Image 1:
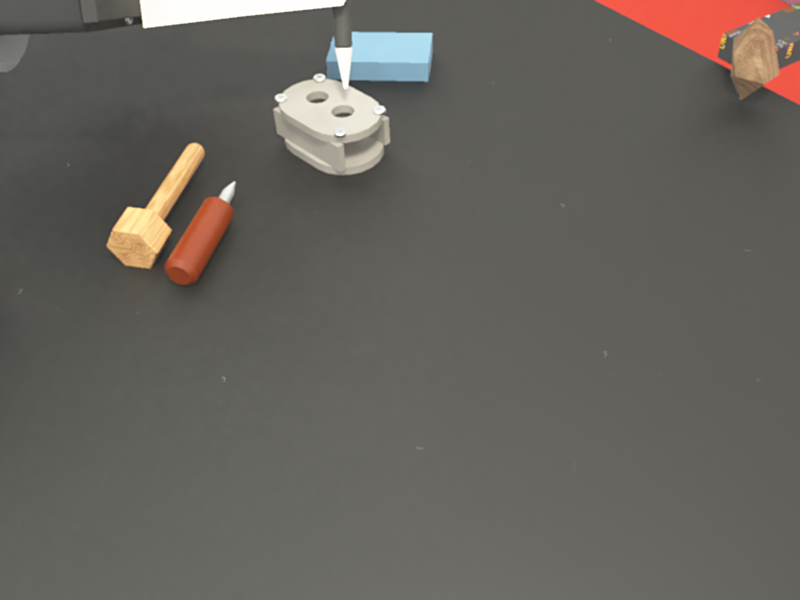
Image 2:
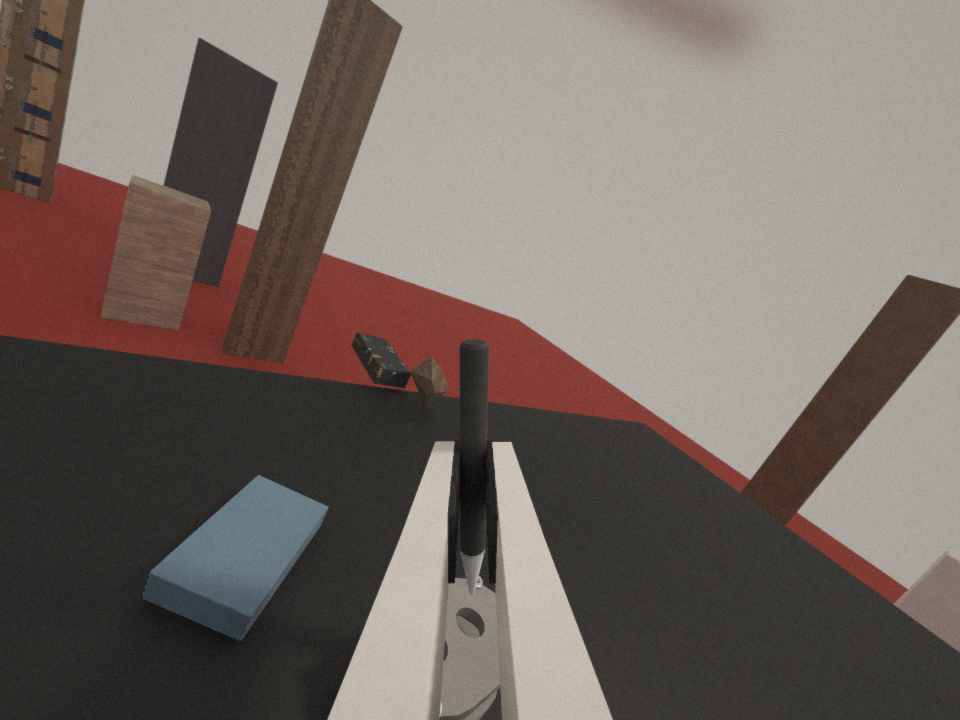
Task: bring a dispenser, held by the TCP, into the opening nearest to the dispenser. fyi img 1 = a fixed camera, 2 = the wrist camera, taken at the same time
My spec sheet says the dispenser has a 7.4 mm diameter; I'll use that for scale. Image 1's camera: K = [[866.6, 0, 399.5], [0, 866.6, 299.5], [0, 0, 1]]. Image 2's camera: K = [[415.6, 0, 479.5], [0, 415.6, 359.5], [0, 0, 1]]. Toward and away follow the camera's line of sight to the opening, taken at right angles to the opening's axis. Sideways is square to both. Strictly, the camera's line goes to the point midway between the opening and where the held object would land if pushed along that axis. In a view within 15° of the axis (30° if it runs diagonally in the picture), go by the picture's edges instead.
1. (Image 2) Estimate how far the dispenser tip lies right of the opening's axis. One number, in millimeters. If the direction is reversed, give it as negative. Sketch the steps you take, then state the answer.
Tip at [471, 593], opening at [470, 622]
Gap along the axis ≈ 9.0 mm
Pushed straight in, it lands at [459, 613]
Its miss has a component of 13.7 px left
Scale that way ≈ 3.34 px/mm
Offset = 13.7 / 3.34 = 4.1 mm
So: -4.1
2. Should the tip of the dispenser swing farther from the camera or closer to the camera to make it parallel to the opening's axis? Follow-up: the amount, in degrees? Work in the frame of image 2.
Closer, 11°
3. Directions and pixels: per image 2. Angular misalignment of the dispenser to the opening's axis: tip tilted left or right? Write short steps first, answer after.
Tip at [471, 593]
50 mm back along its center line: [473, 449]
If it were straight, that would be at [548, 464]
The difference has a component of 69.4 px left
At about 3.66 px/mm, that's 69.4 / 3.66 = 19.0 mm
Its back end leans asin(19.0 / 50) = 22° that way, so its tip points right
So: Right
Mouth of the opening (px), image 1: [342, 111]
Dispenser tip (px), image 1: [345, 88]
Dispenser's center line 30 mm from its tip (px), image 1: [341, 14]
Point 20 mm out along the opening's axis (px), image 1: [338, 69]
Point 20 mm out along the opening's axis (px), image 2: [498, 575]
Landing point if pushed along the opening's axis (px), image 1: [347, 106]
